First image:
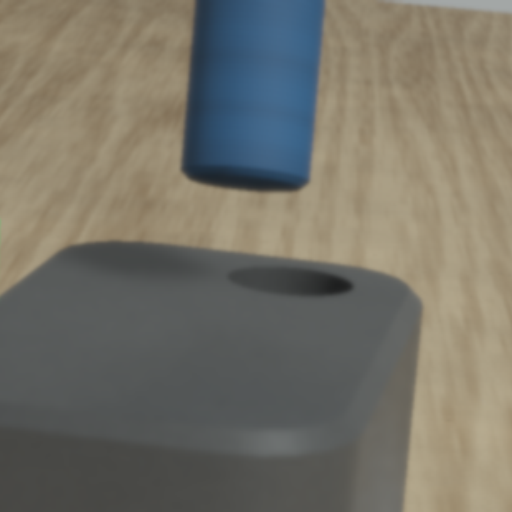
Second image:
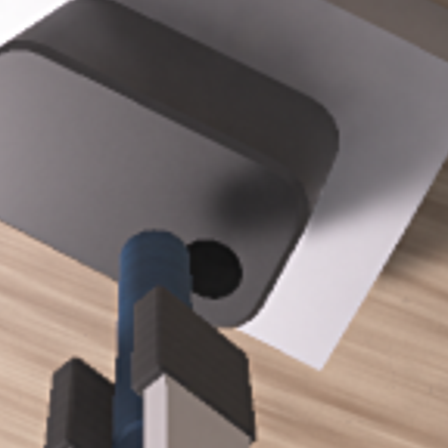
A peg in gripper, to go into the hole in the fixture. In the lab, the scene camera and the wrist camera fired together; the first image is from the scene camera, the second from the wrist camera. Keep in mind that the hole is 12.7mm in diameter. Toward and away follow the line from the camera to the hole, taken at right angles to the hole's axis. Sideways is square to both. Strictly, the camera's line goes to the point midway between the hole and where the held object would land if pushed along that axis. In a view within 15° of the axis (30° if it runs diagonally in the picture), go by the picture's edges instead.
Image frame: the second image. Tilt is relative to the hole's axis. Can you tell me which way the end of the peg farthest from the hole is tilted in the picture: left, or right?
Right
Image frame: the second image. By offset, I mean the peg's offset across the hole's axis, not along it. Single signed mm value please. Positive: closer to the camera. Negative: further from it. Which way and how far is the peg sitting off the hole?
2.9
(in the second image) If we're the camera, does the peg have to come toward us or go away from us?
away from us
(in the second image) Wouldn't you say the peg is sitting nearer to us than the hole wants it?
Yes
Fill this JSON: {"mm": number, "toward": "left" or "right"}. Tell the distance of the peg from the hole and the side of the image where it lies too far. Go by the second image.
{"mm": 9.7, "toward": "left"}
